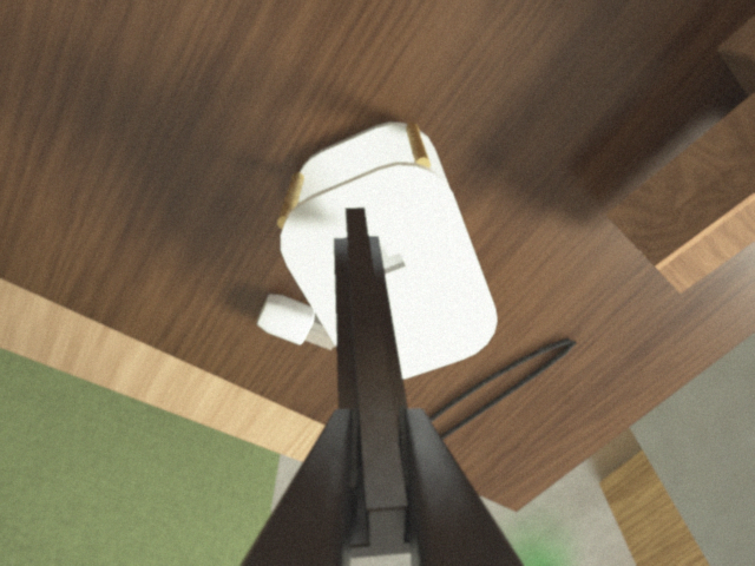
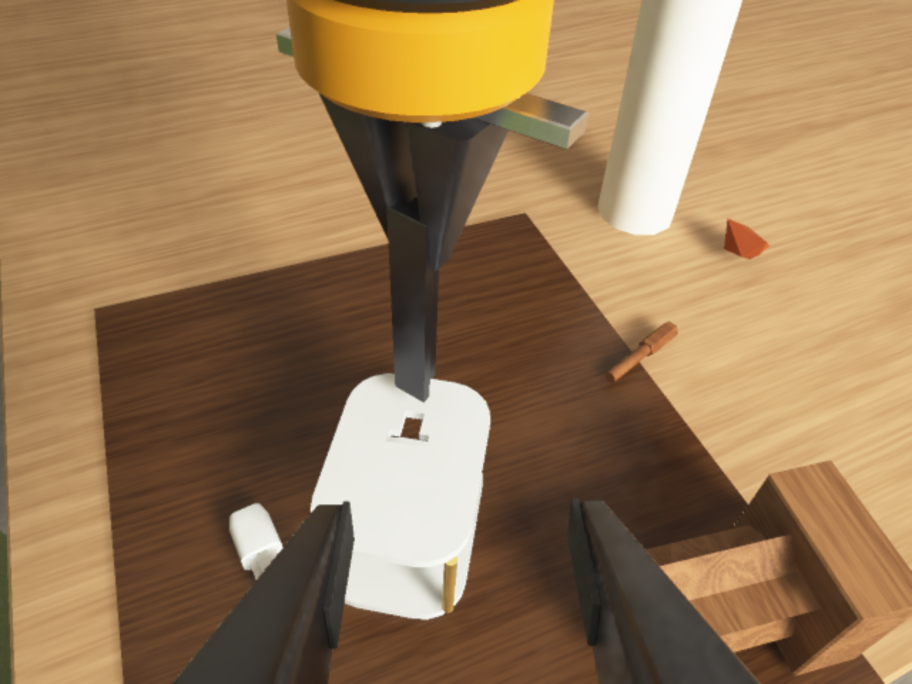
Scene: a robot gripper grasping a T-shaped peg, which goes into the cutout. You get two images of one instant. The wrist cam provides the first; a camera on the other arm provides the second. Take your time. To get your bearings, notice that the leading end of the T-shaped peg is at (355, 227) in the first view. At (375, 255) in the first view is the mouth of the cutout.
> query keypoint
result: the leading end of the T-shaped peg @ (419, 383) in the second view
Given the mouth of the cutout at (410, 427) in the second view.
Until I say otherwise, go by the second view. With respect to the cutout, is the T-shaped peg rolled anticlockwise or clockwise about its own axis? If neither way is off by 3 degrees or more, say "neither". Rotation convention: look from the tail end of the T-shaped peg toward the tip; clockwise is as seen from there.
Clockwise

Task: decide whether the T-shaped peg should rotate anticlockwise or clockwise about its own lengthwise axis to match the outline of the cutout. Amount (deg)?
23 degrees anticlockwise

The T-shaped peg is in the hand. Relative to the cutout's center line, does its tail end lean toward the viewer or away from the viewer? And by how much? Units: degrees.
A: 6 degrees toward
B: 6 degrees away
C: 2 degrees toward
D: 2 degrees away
A

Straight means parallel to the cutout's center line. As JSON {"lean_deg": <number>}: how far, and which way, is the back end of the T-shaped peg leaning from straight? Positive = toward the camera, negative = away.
{"lean_deg": 6}

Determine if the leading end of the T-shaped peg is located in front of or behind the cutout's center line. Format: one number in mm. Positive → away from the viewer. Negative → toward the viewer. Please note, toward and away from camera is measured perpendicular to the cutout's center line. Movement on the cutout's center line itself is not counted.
16

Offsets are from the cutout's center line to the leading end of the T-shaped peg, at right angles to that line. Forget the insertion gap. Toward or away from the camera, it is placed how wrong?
Too far away from the camera

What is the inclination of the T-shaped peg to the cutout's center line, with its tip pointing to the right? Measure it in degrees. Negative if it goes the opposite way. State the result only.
0
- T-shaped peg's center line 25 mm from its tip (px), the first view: (360, 273)
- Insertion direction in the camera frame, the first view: [-0.02, -0.53, 0.85]
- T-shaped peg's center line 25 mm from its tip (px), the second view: (419, 347)
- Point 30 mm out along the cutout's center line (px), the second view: (409, 381)
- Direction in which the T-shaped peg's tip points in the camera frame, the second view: [-0.04, 0.60, 0.80]
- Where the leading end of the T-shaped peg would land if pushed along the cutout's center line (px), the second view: (419, 397)
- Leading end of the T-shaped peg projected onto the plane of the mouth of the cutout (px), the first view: (355, 215)
